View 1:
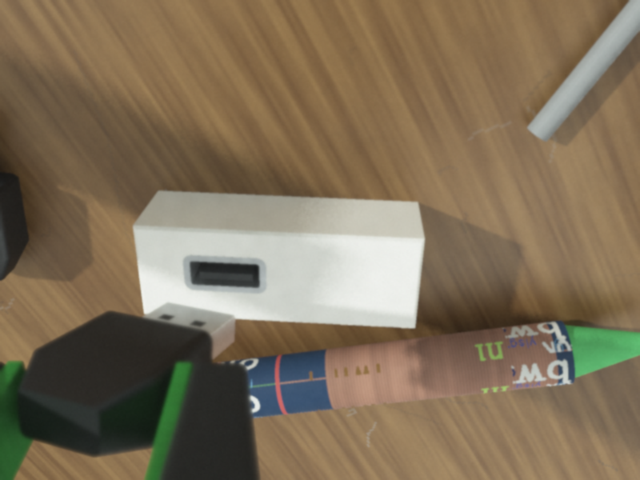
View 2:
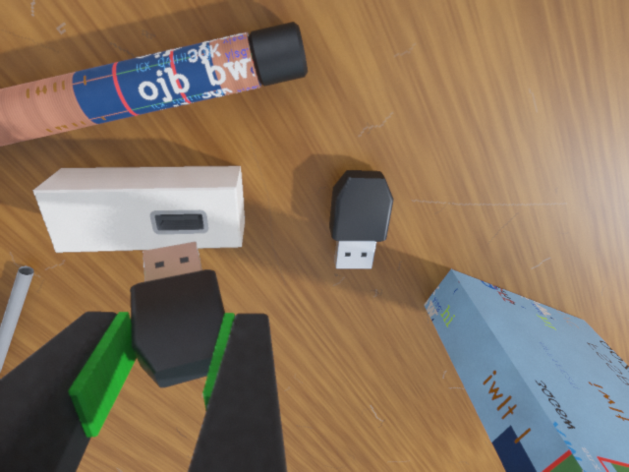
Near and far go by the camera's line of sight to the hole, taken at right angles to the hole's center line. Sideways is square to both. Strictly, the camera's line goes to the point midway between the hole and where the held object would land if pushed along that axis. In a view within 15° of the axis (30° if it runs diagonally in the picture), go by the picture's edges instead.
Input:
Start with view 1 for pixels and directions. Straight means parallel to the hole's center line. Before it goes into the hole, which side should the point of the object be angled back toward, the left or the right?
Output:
It should be angled back toward the left.

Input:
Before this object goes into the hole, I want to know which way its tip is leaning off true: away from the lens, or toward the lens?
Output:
Away from the lens

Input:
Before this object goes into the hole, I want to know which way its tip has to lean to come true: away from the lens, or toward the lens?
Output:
Toward the lens

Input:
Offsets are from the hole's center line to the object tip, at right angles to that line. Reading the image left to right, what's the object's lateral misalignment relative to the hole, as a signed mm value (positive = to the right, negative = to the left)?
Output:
-1 mm
